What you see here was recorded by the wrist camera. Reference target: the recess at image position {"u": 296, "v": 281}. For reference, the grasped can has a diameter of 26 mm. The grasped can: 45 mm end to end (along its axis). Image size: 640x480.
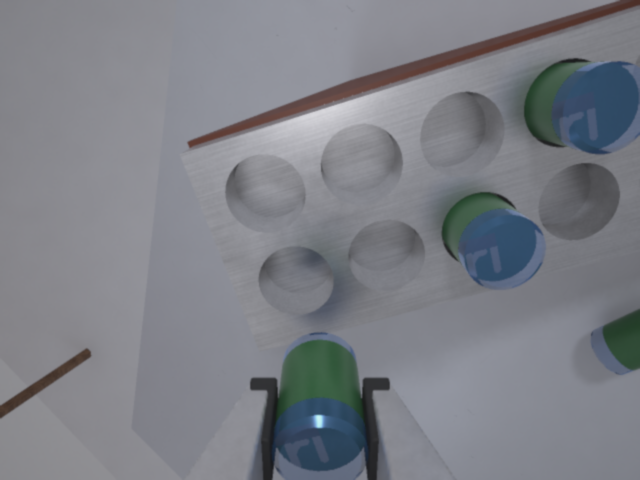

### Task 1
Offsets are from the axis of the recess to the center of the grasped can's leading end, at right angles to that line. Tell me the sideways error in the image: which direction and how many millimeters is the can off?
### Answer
Right, 10.2 mm
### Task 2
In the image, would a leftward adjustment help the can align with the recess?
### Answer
Yes
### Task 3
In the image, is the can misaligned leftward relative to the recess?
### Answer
No
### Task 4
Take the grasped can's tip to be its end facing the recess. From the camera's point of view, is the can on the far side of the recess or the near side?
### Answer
The far side
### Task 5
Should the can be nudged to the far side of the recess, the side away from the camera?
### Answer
No
